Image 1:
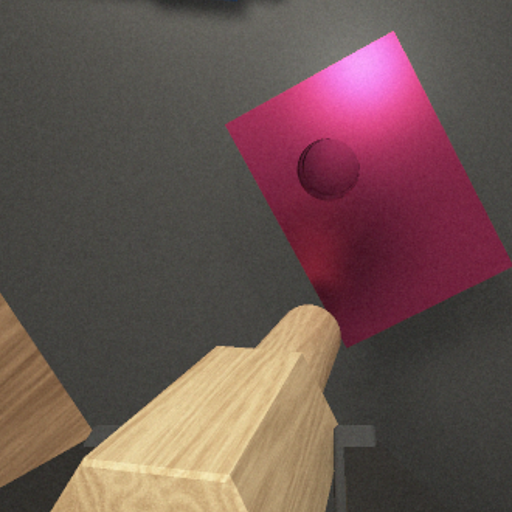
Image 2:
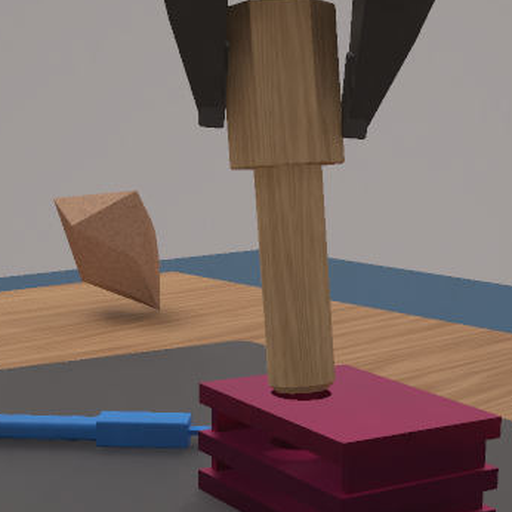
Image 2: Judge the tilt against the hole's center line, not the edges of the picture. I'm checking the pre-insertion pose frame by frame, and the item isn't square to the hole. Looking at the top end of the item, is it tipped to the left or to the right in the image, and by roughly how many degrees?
To the left, about 5°
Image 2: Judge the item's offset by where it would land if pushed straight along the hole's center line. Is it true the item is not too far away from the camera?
Yes
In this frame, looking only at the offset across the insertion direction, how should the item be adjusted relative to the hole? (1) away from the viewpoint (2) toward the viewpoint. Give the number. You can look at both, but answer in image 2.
1
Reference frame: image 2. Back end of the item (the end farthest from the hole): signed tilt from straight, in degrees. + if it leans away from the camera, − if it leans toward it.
5°
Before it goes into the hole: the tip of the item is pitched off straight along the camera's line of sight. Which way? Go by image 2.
Toward the lens
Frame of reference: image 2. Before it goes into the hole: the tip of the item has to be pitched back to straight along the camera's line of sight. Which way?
Away from the lens
